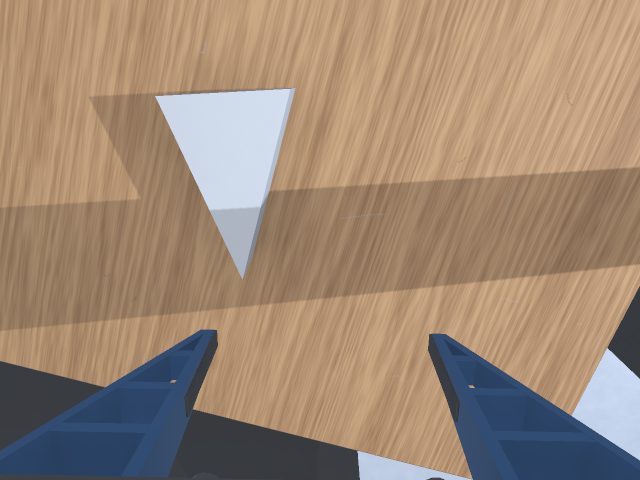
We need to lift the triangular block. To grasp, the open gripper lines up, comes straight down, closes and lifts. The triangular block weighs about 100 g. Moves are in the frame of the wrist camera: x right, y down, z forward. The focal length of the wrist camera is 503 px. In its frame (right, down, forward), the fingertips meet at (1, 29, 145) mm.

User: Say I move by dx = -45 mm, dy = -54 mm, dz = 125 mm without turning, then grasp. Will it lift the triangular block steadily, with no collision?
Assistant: Yes
